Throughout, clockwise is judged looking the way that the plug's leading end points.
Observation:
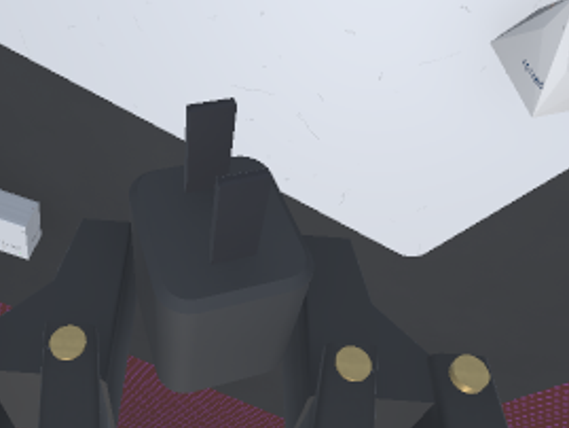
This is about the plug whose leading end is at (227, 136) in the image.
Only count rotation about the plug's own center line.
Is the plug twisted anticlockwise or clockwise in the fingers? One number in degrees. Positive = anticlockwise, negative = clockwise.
-20
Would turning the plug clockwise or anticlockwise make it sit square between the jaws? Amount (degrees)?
Anticlockwise, 20°
